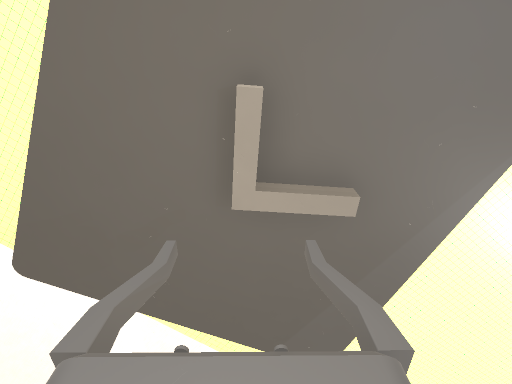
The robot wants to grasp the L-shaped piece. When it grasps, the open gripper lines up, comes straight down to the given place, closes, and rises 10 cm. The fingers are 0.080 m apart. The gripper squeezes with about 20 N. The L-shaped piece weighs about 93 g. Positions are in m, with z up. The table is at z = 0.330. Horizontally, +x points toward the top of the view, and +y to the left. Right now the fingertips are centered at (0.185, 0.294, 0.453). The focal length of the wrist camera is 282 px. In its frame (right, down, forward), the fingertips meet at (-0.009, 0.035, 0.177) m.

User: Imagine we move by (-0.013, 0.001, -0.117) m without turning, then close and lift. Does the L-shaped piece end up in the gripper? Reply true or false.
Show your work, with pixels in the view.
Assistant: Open fingertips: (205, 189) and (284, 189)
Their height above the table: 0.006 m
Way in: a finger hits the L-shaped piece at (285, 200).
Answer: false

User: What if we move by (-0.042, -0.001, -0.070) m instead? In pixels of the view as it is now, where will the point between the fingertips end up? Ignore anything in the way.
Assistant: (246, 239)

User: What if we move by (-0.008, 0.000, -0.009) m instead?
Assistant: (241, 249)

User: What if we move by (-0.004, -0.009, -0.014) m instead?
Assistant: (256, 239)
